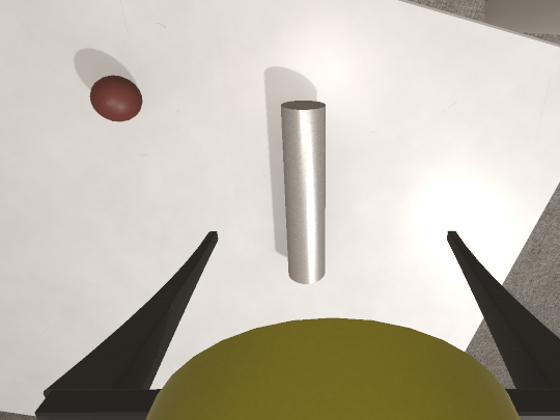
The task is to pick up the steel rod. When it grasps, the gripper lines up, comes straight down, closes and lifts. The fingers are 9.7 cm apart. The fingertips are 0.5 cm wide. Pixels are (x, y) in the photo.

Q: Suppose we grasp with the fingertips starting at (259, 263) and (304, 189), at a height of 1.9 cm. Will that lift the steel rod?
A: No
